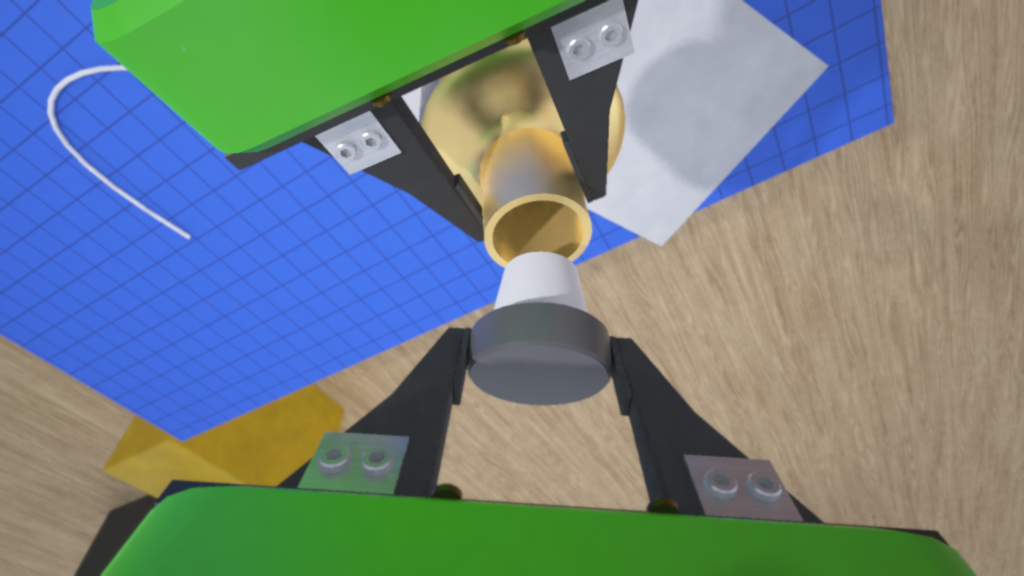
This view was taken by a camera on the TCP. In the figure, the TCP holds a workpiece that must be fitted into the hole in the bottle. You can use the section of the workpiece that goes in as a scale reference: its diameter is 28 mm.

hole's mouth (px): (538, 236)
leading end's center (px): (540, 274)
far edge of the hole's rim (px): (543, 267)
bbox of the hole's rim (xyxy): [492, 200, 583, 268]
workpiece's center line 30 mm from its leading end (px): (539, 362)
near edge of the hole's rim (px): (532, 201)
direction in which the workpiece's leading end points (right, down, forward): [0.06, -0.83, 0.56]
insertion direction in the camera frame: [-0.07, -0.74, 0.66]
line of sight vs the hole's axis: 43.2°
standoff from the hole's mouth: 10.8 mm
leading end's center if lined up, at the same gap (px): (542, 261)
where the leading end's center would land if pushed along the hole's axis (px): (537, 250)
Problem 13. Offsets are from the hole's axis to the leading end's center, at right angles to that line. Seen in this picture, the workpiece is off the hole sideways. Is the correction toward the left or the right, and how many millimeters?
Toward the right, 1.0 mm
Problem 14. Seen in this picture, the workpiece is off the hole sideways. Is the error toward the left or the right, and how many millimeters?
Toward the left, 1.0 mm
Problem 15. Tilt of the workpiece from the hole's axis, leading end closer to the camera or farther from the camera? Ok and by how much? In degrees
closer, 6.3°
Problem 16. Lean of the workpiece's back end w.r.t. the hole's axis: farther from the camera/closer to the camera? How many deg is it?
farther, 6.3°
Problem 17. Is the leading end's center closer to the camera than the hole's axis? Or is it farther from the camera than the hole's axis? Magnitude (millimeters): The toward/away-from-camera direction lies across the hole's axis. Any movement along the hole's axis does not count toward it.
farther, 5.7 mm
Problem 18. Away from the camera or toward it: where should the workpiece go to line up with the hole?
Toward it
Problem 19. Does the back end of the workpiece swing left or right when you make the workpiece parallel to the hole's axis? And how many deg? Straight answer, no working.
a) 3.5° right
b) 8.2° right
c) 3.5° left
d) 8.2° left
b
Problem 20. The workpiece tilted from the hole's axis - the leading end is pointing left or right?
right
